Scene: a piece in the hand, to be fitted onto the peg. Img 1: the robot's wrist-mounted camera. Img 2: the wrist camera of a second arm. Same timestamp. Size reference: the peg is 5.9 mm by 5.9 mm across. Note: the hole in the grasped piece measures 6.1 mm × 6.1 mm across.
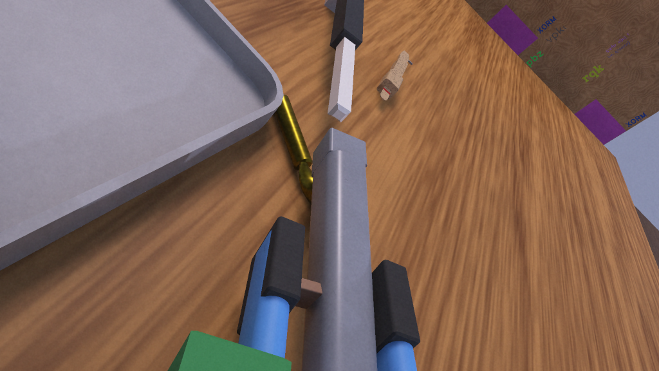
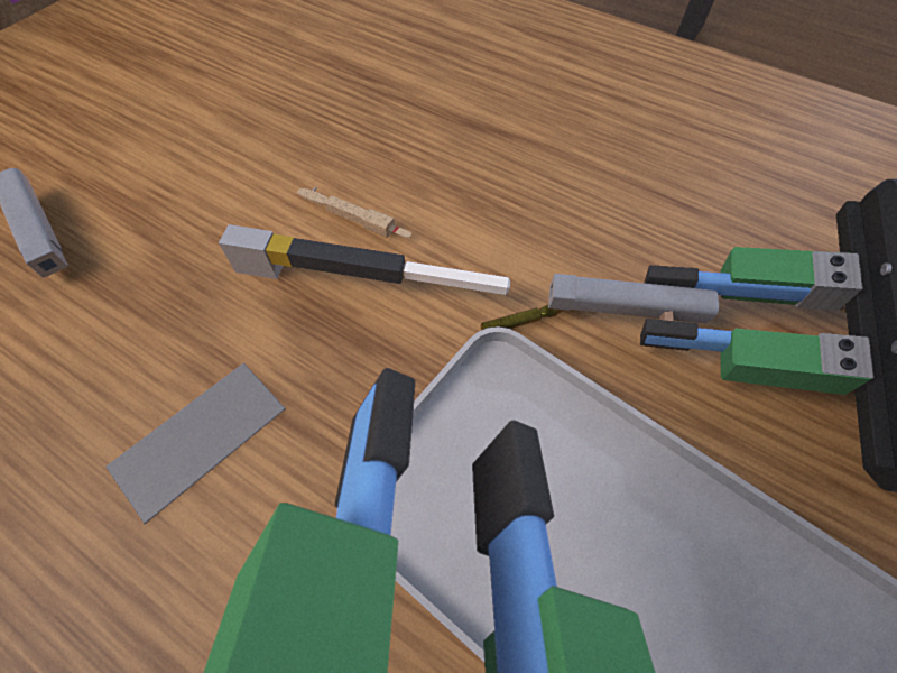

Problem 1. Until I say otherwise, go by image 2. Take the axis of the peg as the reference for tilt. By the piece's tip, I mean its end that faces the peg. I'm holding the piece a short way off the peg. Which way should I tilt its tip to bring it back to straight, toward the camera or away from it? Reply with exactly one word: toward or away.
away

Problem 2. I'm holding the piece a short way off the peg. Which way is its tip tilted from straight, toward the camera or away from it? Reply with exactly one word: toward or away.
toward

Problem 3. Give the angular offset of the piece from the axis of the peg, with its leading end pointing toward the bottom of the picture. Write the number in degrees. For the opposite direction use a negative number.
3

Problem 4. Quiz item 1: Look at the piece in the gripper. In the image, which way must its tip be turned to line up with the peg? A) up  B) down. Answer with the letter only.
A

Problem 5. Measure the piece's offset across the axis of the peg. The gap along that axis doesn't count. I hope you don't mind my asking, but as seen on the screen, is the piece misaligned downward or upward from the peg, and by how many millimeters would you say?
Upward, 1.1 mm

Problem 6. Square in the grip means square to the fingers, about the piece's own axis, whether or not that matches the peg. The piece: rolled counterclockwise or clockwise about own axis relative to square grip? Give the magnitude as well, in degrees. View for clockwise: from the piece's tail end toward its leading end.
counterclockwise, 1 degree

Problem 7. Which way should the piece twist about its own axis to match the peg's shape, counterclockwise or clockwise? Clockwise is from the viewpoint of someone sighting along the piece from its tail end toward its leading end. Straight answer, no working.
clockwise
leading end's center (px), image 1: (339, 147)
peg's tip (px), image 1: (339, 115)
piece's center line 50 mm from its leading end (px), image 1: (338, 292)
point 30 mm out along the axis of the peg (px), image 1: (333, 174)
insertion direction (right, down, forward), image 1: [0.07, -0.71, 0.71]
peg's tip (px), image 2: (509, 286)
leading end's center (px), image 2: (551, 290)
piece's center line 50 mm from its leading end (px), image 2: (660, 302)
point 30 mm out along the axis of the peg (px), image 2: (573, 296)
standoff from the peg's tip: 19.3 mm
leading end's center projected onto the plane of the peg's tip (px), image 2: (510, 284)
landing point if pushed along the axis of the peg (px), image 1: (342, 111)
